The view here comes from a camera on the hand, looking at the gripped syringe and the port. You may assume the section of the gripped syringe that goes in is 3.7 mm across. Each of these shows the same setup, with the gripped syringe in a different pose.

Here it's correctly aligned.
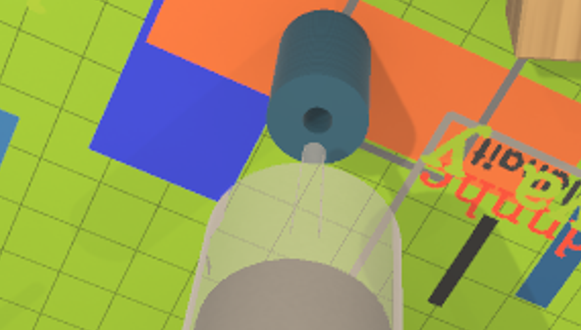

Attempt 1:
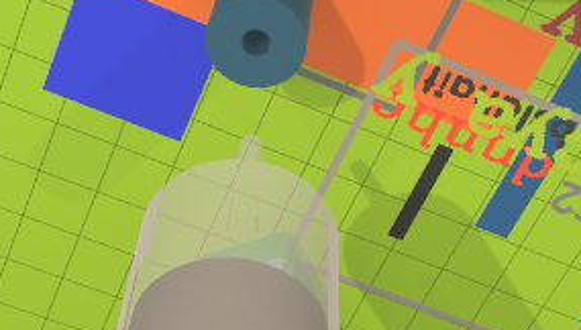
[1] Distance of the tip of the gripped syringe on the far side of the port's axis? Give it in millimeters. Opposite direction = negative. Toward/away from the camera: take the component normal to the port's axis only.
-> 7.4
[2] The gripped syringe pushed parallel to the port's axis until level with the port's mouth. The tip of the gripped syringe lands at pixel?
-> [262, 90]

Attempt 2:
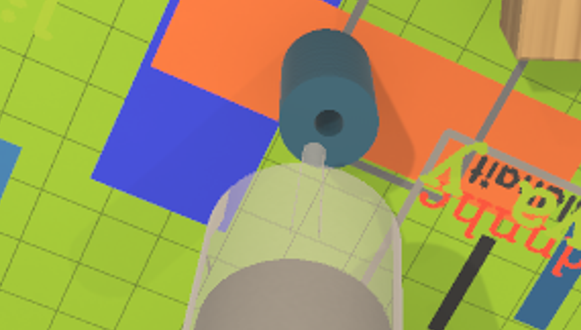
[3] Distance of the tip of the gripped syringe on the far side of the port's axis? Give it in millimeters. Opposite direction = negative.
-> -0.9
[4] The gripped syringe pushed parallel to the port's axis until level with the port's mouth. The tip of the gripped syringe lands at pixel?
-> [313, 117]

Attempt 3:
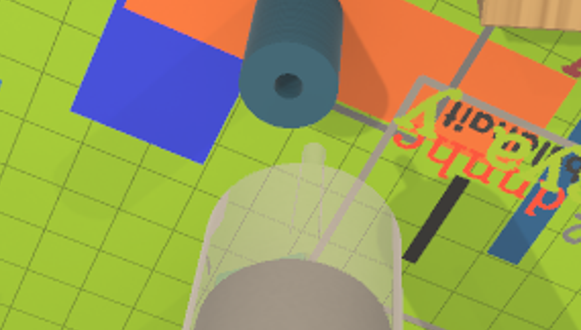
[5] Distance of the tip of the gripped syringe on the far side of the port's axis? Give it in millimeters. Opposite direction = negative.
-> 0.4
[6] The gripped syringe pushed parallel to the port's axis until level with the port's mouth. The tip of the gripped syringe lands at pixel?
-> [320, 93]

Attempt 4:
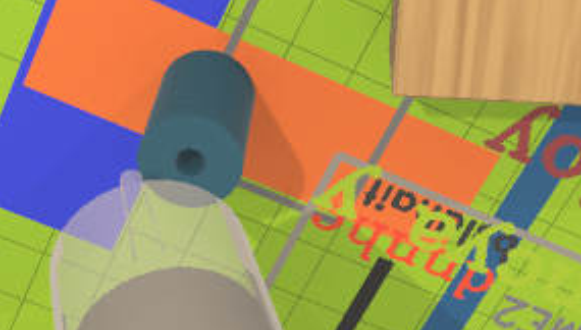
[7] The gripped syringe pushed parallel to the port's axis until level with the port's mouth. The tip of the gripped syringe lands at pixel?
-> [136, 161]

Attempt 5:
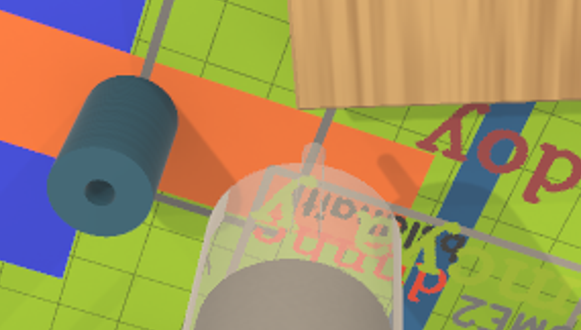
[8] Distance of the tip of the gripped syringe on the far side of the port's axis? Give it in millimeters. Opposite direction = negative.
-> -15.3
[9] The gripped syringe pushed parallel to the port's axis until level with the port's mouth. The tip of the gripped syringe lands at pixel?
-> [314, 150]

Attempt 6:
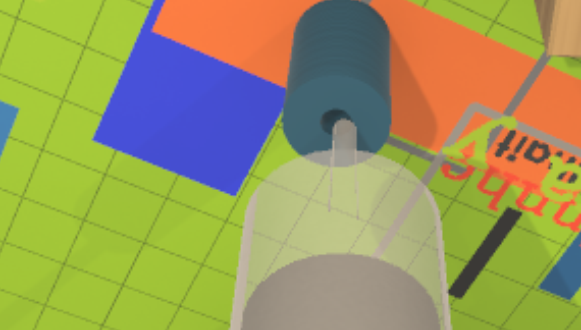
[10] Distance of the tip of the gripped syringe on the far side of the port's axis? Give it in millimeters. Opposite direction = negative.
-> 0.7
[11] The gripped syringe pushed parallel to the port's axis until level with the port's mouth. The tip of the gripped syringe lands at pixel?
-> [344, 127]

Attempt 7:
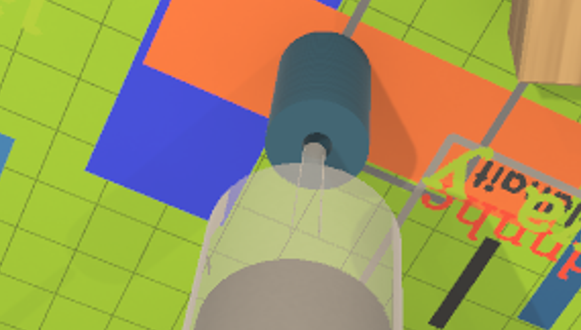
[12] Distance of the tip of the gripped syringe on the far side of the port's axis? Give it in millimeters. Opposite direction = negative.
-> -1.8
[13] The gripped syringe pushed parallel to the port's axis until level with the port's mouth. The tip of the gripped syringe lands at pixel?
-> [316, 134]
